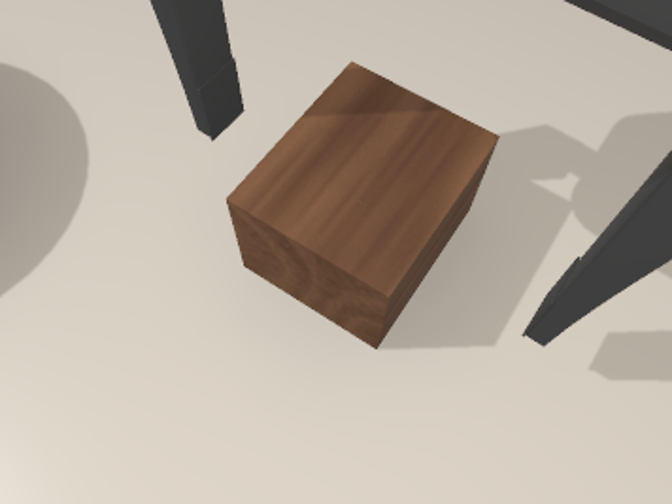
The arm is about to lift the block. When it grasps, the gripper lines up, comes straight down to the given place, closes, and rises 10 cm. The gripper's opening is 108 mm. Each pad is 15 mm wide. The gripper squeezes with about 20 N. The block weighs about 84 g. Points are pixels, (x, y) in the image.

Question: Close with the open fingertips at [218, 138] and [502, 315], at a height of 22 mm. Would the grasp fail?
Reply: No
